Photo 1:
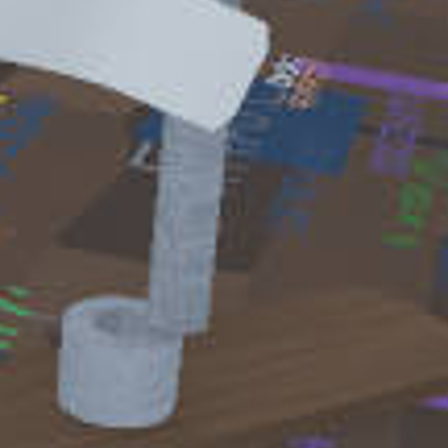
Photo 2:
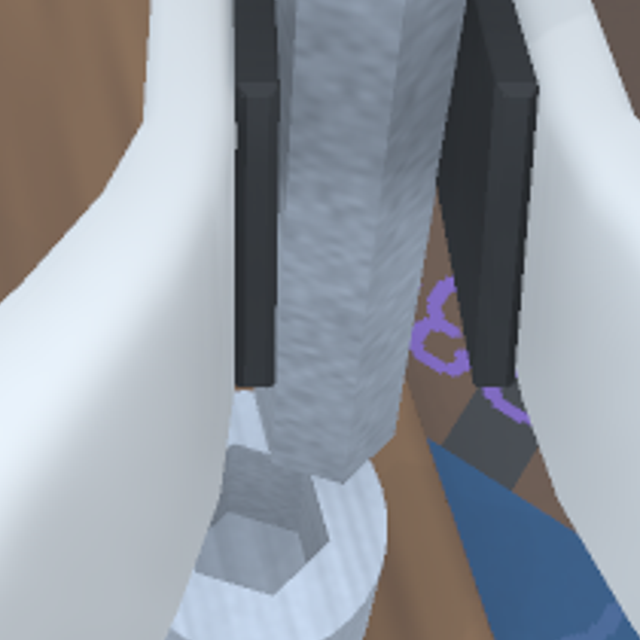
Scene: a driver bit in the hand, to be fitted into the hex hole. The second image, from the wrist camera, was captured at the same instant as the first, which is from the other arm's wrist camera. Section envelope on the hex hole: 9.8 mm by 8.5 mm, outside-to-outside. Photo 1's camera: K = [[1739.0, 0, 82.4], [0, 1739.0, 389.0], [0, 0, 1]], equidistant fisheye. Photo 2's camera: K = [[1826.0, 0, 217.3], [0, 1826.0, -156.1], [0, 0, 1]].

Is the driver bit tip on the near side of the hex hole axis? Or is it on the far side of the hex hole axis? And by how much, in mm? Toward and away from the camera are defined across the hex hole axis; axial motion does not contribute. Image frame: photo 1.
2 mm to the near side
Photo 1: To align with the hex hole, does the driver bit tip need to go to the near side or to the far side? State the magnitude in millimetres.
2 mm to the far side
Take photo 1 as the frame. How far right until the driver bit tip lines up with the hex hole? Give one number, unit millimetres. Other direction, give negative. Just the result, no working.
-7
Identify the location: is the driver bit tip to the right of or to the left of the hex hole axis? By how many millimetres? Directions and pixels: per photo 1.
7 mm right
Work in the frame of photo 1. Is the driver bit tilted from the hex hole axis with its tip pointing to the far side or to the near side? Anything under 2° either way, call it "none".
none
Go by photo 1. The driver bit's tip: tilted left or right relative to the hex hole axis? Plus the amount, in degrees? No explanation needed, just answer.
1° right
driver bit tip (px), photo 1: (175, 324)
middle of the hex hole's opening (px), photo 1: (123, 322)
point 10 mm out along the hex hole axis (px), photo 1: (130, 256)
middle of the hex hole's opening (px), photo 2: (252, 517)
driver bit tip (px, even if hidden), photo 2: (323, 419)
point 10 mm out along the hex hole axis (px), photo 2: (260, 449)
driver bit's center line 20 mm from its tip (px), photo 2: (339, 263)
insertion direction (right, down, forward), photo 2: [-0.03, 0.67, 0.74]
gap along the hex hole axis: 1 mm
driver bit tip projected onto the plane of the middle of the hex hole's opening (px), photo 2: (321, 429)
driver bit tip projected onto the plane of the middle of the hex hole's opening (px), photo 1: (174, 333)
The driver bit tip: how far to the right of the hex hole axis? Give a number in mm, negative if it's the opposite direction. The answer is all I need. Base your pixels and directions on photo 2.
4
